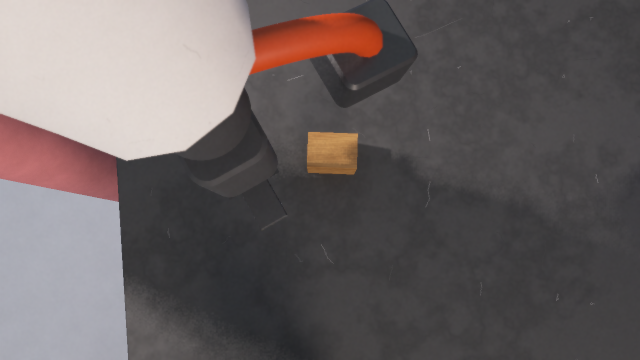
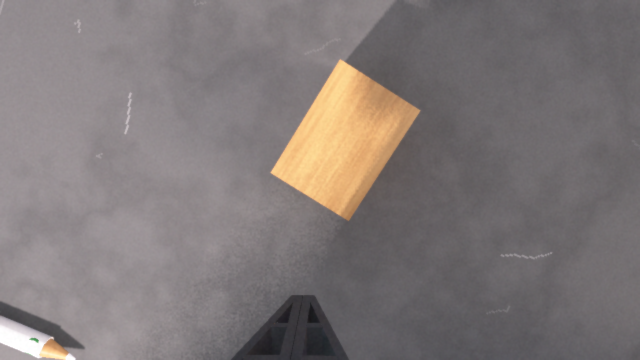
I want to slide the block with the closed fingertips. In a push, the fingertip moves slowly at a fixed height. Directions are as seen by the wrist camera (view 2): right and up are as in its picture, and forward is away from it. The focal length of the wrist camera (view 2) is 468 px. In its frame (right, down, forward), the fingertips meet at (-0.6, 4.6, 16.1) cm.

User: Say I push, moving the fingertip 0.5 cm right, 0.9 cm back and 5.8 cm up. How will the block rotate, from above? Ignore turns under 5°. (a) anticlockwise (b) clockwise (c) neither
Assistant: b

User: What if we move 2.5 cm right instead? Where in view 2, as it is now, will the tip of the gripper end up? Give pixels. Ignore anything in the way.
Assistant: (375, 313)
